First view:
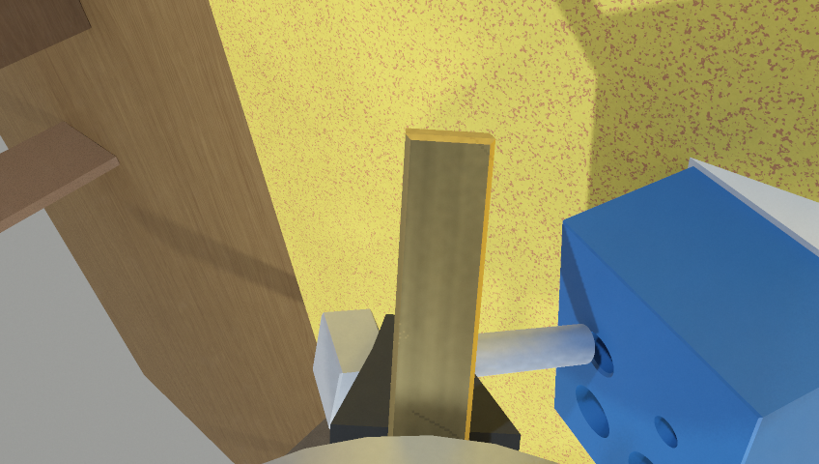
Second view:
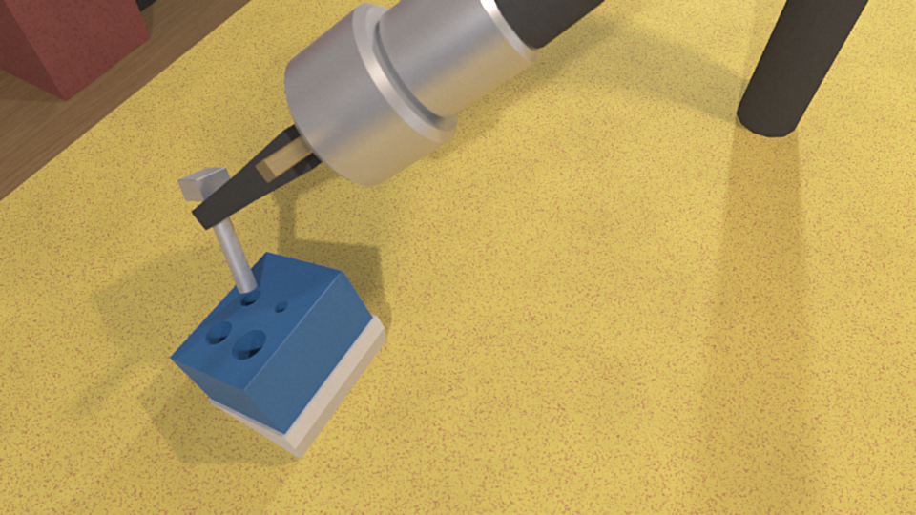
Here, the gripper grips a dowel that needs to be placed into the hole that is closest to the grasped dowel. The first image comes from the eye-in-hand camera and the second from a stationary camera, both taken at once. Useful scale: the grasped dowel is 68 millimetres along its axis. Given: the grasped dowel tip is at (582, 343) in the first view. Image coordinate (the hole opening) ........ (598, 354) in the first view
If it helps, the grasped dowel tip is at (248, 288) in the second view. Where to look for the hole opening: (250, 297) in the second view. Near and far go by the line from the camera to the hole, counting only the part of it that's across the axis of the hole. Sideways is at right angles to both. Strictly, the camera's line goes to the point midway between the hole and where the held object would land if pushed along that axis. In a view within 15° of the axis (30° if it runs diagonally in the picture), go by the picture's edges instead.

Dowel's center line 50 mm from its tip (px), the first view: (401, 363)
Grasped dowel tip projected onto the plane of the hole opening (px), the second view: (250, 292)
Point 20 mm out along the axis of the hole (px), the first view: (531, 385)

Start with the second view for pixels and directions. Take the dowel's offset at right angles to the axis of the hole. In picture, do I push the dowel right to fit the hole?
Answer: No

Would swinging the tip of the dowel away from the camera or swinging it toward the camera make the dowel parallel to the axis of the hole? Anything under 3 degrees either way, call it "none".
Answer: Away
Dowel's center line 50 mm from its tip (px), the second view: (214, 205)
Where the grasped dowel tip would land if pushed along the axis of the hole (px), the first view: (592, 339)
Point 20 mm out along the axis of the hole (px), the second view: (230, 272)

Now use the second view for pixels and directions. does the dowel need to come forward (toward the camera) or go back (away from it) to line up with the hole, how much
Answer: forward, 3.6 mm
